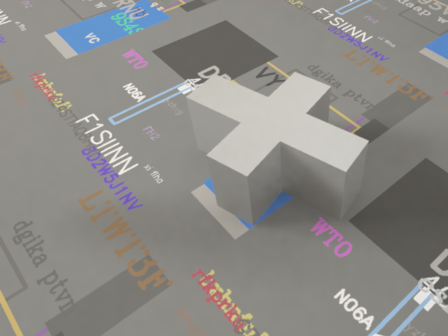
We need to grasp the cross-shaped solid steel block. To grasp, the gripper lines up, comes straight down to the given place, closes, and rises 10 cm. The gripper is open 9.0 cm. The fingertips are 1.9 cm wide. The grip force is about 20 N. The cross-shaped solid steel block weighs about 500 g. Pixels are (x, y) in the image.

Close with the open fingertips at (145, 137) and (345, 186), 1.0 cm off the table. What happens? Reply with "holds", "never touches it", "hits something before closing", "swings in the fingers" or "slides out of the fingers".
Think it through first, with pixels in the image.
Way in: a finger hits the cross-shaped solid steel block at (356, 136).
Answer: hits something before closing
